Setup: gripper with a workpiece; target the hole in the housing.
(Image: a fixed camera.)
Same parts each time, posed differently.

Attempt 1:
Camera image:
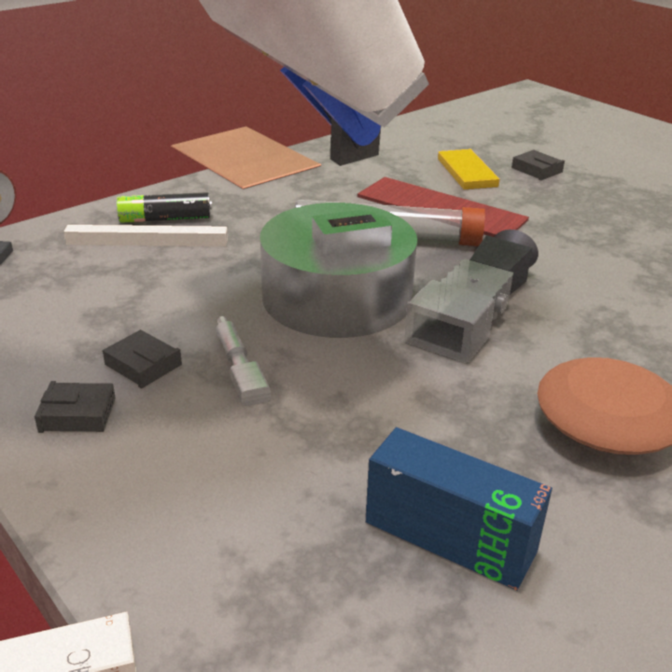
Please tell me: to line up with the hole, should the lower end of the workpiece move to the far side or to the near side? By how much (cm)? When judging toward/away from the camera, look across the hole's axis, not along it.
0.00 cm

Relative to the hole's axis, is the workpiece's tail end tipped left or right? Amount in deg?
right, 2°

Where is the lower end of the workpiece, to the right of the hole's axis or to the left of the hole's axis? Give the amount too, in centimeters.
right, 0.02 cm

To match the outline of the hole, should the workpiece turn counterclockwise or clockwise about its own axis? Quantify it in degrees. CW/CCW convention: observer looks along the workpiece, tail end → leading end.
clockwise, 17°

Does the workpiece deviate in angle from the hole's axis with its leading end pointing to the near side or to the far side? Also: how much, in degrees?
far side, 4°
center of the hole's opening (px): (351, 220)
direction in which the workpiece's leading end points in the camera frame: [-0.04, 0.78, 0.63]

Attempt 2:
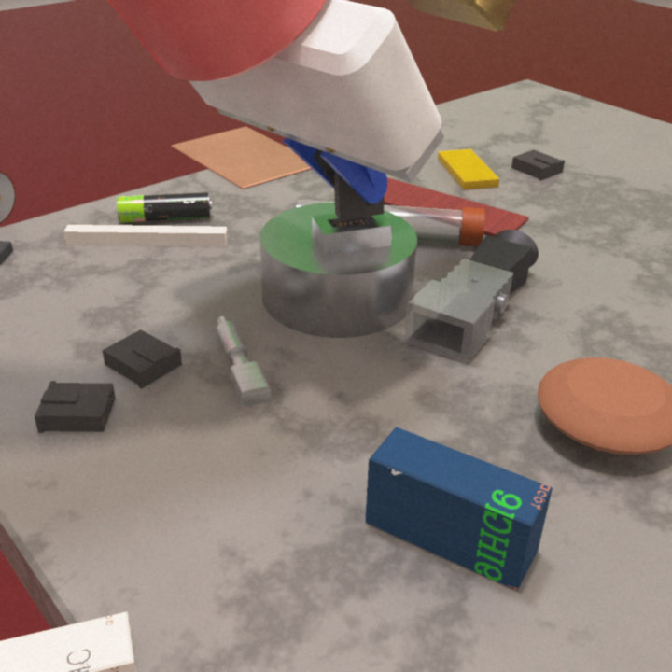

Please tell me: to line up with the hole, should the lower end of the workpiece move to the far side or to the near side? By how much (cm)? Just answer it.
near side, 0.13 cm

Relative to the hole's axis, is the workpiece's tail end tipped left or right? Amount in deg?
left, 3°

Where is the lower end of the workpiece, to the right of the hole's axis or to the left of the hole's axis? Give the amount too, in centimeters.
right, 0.32 cm

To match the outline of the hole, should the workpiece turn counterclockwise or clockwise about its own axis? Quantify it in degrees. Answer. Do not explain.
counterclockwise, 2°

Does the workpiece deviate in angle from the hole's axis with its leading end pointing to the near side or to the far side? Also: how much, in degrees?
far side, 1°
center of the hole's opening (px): (351, 220)
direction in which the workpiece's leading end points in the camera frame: [0.03, 0.81, 0.58]

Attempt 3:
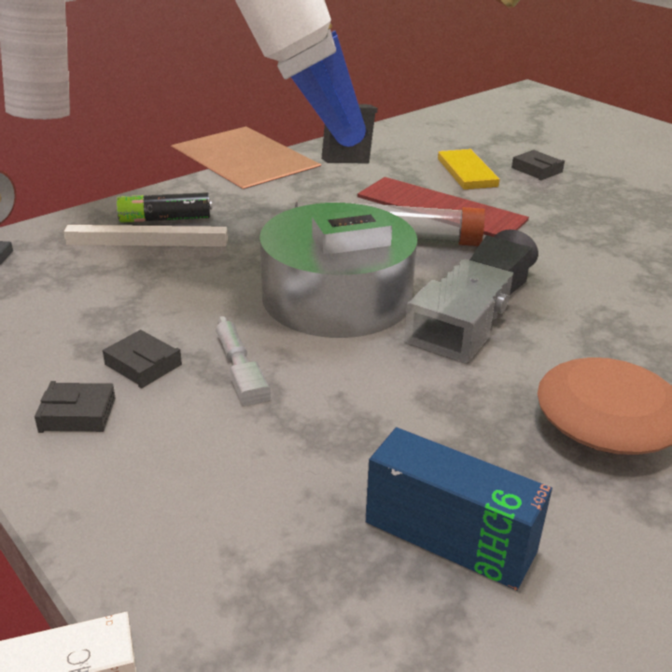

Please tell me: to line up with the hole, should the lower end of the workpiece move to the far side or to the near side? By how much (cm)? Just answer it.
near side, 1.75 cm

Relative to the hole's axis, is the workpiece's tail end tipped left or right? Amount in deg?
right, 5°

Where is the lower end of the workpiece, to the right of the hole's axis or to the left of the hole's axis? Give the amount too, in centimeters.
left, 0.38 cm

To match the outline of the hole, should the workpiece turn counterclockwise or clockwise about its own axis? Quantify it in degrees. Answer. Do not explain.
clockwise, 3°

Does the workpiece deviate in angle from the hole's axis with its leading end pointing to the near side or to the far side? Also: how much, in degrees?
near side, 8°
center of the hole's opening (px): (351, 220)
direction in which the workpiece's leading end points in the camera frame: [-0.10, 0.89, 0.44]

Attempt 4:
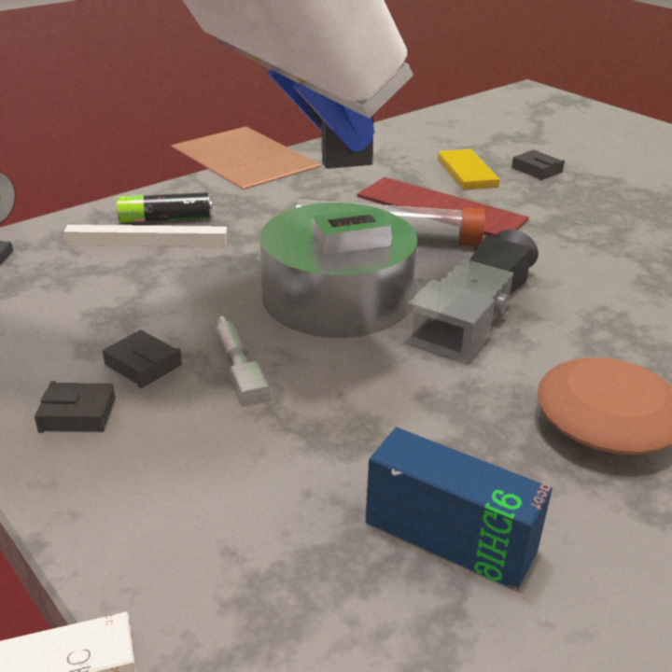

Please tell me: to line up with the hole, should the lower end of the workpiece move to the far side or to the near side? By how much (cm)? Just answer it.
far side, 0.26 cm

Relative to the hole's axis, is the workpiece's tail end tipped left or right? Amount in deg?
left, 1°

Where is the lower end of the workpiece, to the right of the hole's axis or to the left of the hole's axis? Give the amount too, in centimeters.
left, 0.28 cm

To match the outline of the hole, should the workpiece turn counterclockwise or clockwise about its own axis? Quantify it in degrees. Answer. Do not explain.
counterclockwise, 4°

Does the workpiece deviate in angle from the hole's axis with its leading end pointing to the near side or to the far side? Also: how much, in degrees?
near side, 4°
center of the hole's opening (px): (351, 220)
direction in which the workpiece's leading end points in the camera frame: [0.01, 0.86, 0.51]

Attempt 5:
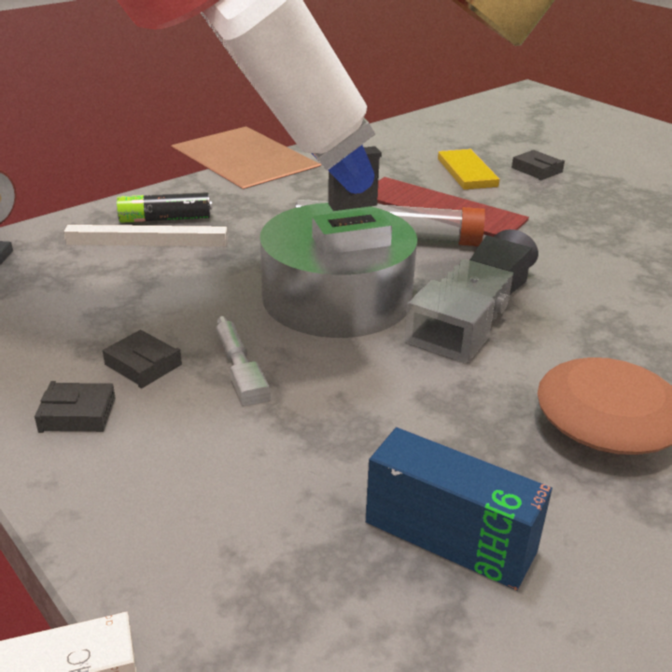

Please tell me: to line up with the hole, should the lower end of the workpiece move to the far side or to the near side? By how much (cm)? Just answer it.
far side, 0.02 cm

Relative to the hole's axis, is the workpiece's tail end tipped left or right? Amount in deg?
0°

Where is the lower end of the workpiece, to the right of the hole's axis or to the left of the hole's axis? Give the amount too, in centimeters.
right, 0.01 cm

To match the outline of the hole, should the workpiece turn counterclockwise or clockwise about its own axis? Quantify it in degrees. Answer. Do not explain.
0°

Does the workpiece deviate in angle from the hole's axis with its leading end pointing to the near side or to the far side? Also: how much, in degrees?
0°
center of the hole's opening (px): (351, 220)
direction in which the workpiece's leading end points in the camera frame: [-0.01, 0.82, 0.57]

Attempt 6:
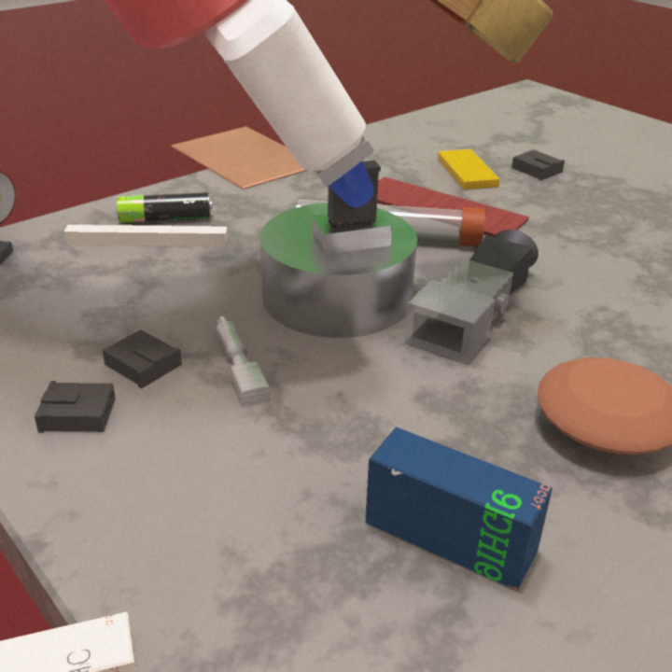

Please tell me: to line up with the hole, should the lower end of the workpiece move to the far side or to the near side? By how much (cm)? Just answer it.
0.00 cm

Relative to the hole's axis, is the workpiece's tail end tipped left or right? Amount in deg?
0°

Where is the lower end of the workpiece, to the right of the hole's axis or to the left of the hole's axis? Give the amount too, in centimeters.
0.00 cm

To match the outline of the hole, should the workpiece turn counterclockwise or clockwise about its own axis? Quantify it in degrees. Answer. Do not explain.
0°

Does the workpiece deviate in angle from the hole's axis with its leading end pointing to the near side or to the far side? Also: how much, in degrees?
0°
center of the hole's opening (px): (351, 220)
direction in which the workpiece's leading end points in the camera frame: [-0.02, 0.82, 0.57]

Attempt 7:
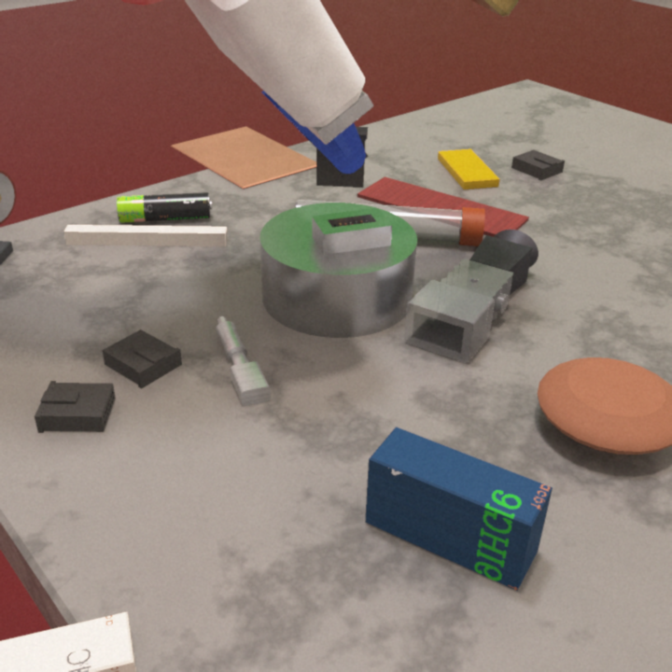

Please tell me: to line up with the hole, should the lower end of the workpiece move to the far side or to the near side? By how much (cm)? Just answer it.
near side, 0.37 cm

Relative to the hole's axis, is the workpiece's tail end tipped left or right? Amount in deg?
0°

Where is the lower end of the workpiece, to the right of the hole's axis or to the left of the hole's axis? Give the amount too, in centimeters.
left, 0.56 cm

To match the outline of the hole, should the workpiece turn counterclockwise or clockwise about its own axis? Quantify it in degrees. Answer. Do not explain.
counterclockwise, 22°

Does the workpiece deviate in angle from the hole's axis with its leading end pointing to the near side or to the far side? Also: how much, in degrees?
far side, 4°
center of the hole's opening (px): (351, 220)
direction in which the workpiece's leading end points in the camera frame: [-0.01, 0.79, 0.62]

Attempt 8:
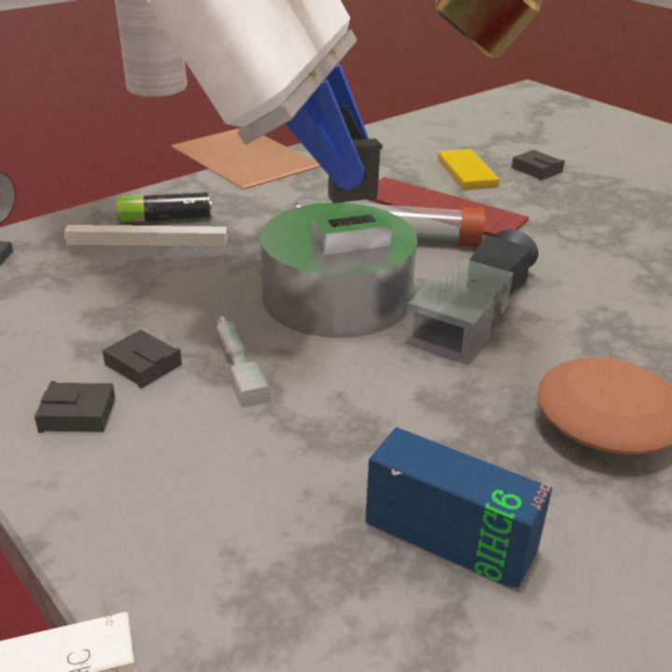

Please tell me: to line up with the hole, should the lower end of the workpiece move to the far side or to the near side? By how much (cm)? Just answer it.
0.00 cm

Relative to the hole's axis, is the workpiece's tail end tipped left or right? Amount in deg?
0°

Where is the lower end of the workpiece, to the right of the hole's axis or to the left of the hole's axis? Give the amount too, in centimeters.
0.00 cm

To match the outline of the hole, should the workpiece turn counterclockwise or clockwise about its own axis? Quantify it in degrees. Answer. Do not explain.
0°

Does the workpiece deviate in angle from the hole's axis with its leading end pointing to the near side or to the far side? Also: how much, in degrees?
0°
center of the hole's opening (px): (351, 220)
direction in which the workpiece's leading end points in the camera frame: [-0.02, 0.82, 0.57]
